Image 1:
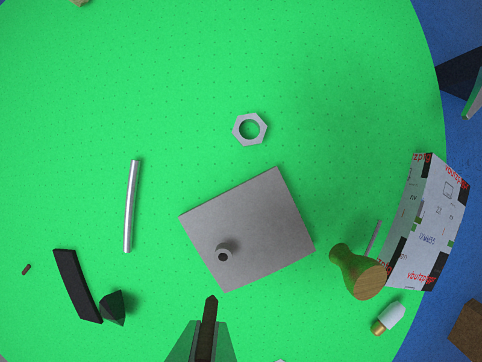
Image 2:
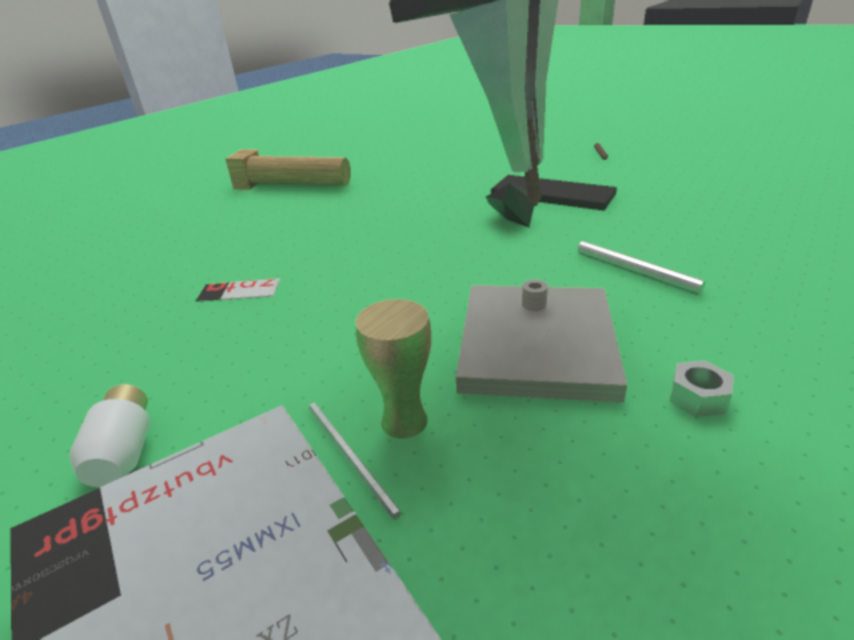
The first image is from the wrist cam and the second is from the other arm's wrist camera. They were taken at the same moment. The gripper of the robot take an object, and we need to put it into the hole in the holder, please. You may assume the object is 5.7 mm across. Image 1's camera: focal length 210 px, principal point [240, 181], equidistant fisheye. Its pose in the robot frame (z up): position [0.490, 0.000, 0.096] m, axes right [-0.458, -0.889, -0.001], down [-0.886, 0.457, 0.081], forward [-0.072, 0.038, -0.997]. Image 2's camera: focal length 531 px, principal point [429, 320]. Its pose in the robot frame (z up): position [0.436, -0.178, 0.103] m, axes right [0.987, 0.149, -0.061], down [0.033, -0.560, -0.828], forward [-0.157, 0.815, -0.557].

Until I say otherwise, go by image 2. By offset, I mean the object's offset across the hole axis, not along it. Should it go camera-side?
Yes.
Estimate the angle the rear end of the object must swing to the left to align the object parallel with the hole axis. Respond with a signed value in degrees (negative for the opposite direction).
-9.8
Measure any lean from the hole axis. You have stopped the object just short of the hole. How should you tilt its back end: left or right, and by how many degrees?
Right, 9.8°
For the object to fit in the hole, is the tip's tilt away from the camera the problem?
No
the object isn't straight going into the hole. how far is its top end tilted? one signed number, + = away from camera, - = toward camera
+4.6°
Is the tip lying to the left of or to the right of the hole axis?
Left
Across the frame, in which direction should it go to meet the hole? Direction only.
right
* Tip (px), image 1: [212, 295]
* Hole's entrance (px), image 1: [222, 257]
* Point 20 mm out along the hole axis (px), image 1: [219, 273]
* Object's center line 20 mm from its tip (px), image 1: [207, 330]
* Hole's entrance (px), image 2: [535, 285]
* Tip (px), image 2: [535, 205]
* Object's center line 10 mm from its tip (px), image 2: [532, 182]
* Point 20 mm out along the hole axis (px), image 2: [537, 245]
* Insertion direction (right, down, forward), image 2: [0.06, 0.83, 0.56]
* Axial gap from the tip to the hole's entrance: 37.2 mm
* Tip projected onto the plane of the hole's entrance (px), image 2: [531, 282]
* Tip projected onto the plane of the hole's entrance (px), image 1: [220, 260]
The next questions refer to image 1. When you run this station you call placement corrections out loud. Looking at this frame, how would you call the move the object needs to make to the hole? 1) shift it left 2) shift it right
2
